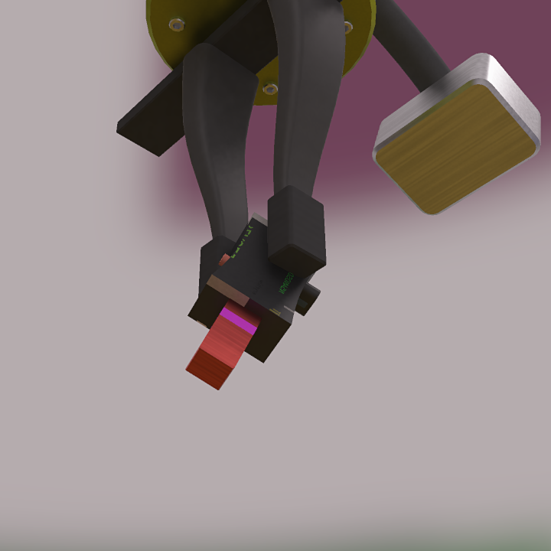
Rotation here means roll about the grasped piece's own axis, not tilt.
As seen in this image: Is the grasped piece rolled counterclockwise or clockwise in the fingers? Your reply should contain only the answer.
Counterclockwise
